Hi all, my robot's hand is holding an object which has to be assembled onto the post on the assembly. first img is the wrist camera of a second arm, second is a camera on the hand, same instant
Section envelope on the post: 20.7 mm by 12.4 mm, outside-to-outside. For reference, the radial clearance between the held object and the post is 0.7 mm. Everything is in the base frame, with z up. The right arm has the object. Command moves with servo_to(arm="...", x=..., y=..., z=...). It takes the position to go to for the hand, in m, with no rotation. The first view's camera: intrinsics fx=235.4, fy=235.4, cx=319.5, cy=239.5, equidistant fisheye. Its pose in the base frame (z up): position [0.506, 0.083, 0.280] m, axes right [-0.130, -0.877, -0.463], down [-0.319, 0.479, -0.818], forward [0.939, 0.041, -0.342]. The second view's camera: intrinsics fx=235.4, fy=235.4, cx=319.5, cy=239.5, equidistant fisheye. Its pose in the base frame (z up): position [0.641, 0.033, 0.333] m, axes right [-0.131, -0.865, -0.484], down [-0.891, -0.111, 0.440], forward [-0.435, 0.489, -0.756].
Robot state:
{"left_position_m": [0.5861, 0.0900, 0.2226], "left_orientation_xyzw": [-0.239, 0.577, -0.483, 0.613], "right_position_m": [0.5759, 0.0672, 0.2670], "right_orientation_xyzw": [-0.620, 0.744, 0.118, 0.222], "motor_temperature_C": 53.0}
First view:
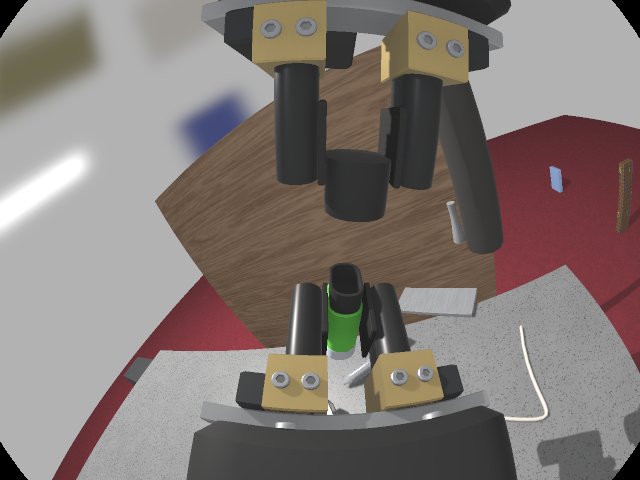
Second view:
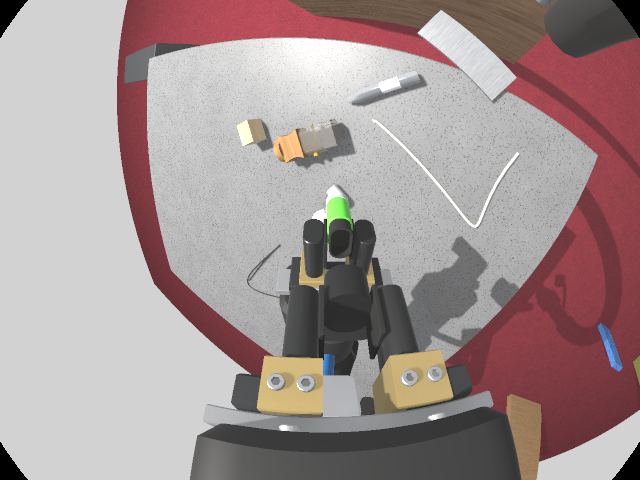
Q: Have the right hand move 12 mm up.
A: servo_to(arm="right", x=0.5759, y=0.0672, z=0.2790)

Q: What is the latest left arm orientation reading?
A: [-0.239, 0.577, -0.483, 0.613]
